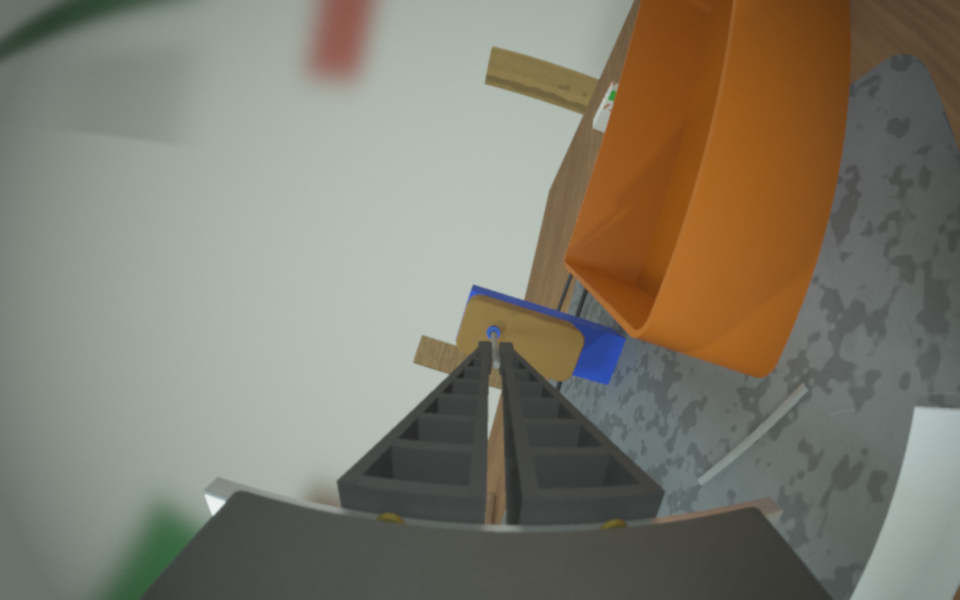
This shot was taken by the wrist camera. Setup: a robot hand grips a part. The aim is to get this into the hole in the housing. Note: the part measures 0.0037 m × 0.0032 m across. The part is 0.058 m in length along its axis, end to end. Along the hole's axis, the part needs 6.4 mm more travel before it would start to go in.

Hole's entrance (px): [493, 333]
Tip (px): [493, 334]
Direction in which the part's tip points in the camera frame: [0.01, -0.13, 0.99]
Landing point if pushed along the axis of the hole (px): [493, 331]
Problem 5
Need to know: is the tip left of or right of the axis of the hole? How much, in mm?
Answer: 0 mm
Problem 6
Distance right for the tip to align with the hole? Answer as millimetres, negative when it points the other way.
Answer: 0
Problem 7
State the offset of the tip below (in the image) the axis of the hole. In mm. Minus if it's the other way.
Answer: -1
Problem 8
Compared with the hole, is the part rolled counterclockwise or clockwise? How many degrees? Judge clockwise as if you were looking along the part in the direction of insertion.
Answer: Unclear from this view: somewhere between 17° clockwise and 21° counterclockwise. I'd look again from closer, or from another side.
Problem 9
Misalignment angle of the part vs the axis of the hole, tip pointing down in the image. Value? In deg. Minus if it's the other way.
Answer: 1
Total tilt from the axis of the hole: 1°
